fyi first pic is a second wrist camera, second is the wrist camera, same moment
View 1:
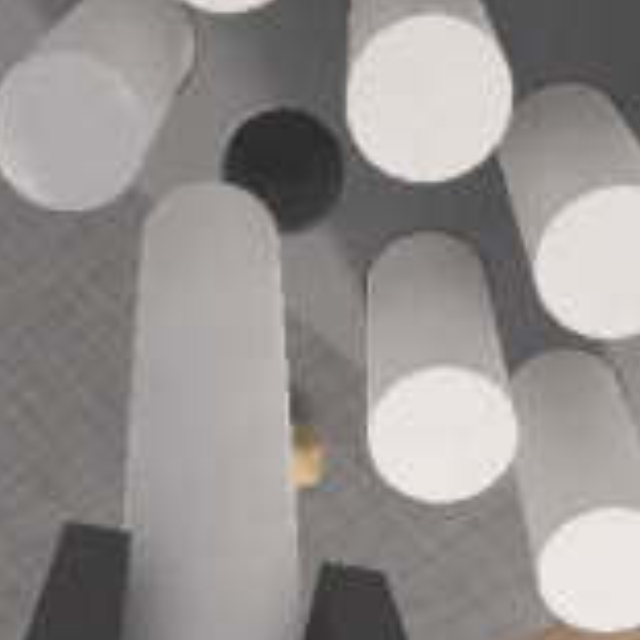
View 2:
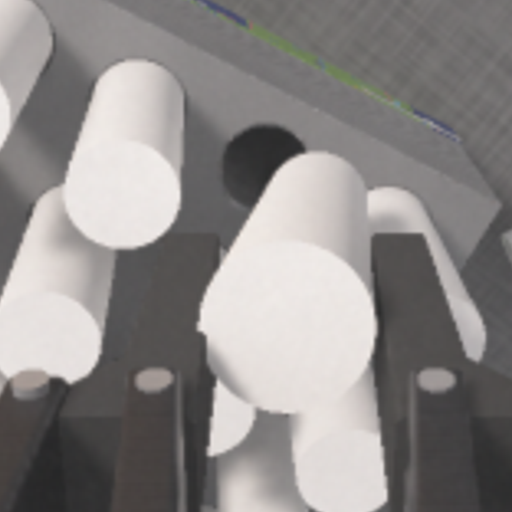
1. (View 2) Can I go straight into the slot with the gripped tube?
No. Swing the gripped tube's rear end 5 degrees right and 13 degrees to the far side, pivoting on its leading end. Shift the gripped tube 11 mm left and 2 mm to the far side. Then guide it straight in.
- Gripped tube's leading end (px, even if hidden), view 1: (209,240)
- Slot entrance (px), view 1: (282,172)
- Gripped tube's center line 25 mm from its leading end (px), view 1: (209,321)
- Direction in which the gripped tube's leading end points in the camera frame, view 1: [0.00, -0.67, 0.75]
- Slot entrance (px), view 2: (265,170)
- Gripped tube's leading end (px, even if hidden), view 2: (317,201)
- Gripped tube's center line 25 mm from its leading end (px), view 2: (313,217)
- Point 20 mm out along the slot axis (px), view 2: (270,195)
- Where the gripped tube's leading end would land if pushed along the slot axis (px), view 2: (304,154)
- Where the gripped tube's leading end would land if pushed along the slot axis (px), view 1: (226,182)
